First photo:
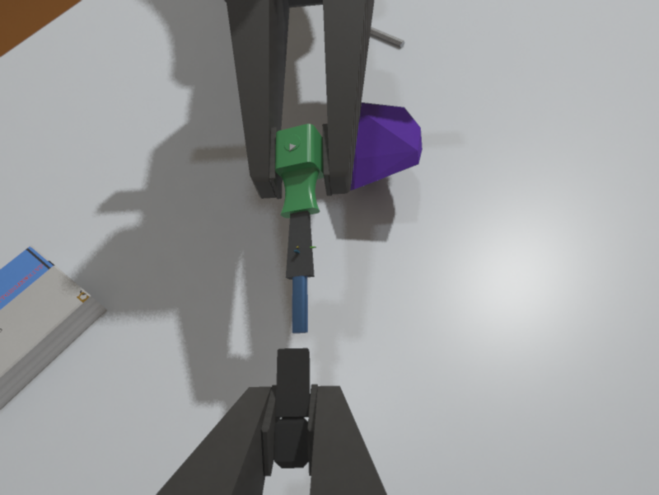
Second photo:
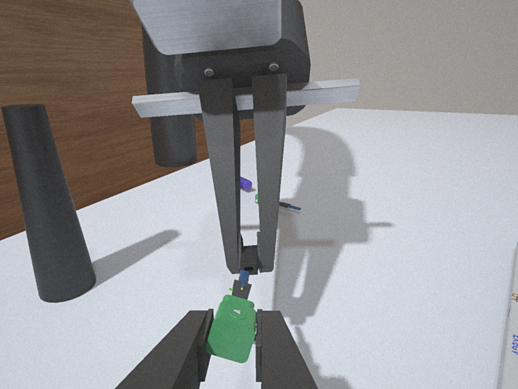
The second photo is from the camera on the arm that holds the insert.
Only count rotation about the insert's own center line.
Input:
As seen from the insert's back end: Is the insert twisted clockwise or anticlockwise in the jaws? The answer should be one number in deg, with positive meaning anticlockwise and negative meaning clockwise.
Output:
-16.5
